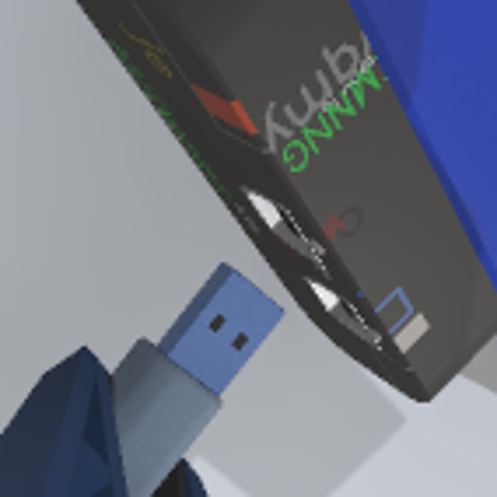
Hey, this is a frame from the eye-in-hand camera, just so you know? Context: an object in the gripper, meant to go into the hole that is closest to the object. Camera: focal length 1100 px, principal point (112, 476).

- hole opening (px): (280, 223)
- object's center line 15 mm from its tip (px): (166, 389)
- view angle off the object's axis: 87°
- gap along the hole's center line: 0.0067 m
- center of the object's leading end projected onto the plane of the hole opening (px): (292, 240)
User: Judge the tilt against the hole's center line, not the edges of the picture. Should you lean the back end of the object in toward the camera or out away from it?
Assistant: toward
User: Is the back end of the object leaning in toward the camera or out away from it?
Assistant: away
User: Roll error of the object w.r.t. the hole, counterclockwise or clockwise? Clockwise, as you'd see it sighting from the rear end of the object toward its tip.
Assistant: counterclockwise
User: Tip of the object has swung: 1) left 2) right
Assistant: 1
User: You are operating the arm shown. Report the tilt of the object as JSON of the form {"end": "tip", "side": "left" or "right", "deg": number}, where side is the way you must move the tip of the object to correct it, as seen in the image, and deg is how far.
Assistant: {"end": "tip", "side": "right", "deg": 6}
